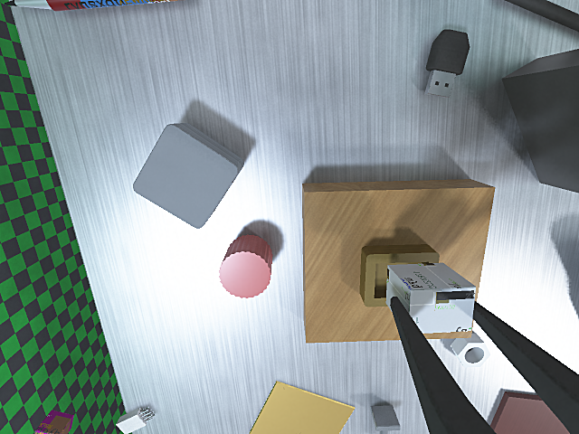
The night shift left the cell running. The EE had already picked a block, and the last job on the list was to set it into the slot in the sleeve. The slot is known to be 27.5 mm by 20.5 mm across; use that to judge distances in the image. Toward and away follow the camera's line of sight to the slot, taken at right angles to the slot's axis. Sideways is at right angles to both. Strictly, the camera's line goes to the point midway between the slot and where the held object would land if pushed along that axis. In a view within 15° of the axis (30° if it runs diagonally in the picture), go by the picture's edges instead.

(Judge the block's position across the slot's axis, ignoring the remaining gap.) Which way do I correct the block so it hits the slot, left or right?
left
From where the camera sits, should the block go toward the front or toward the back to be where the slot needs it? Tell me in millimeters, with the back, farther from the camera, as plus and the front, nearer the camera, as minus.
+5.9 mm
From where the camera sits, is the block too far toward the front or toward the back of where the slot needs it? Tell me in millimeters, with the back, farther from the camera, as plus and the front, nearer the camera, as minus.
-5.9 mm
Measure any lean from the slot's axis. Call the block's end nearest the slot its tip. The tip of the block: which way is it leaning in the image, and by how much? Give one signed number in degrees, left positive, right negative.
3.8°
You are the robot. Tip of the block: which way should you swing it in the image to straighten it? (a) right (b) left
a
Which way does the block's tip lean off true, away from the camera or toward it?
Away
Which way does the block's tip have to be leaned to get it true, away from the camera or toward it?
Toward
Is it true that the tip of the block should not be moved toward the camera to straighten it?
No
